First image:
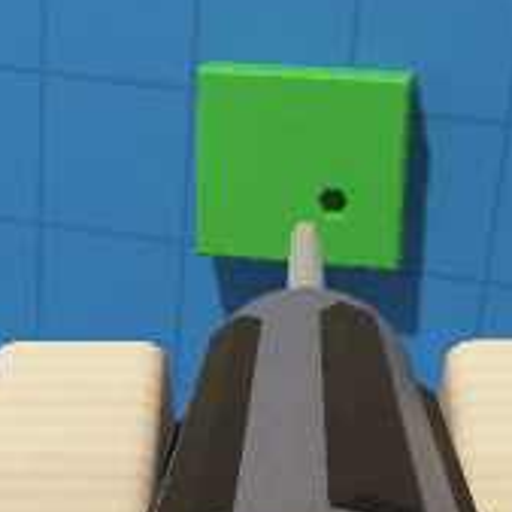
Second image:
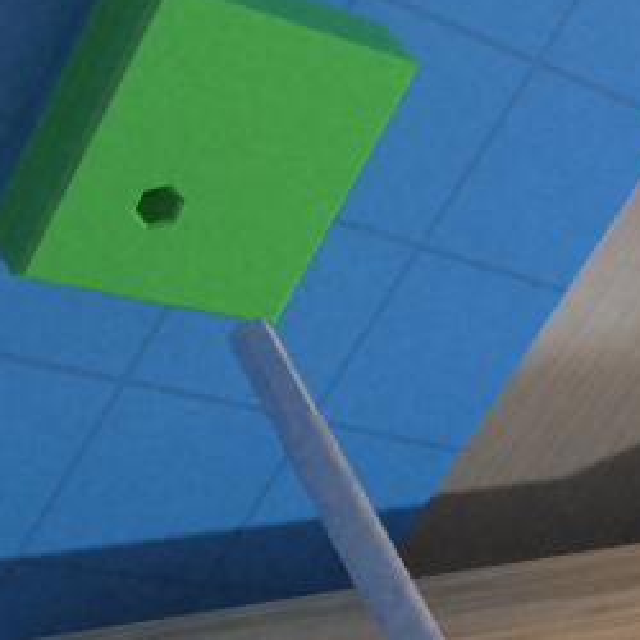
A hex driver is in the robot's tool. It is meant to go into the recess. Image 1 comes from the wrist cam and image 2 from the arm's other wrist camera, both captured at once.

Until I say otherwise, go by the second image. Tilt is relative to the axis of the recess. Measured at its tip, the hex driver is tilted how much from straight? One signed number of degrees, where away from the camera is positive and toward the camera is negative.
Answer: -9°
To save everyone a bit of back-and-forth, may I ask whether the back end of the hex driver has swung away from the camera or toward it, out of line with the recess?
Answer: Away
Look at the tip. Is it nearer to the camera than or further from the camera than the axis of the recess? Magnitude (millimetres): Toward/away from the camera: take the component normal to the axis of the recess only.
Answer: nearer, 0.3 mm
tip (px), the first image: (305, 235)
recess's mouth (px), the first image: (332, 203)
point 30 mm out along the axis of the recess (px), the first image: (292, 260)
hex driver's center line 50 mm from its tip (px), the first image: (306, 335)
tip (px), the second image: (248, 331)
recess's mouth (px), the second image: (158, 207)
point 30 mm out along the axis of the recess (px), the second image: (310, 433)
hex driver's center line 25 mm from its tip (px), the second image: (388, 591)
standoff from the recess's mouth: 18.1 mm
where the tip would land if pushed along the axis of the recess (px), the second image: (160, 202)
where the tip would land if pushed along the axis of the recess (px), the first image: (328, 203)
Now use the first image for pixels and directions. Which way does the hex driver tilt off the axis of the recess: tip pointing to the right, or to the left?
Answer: left
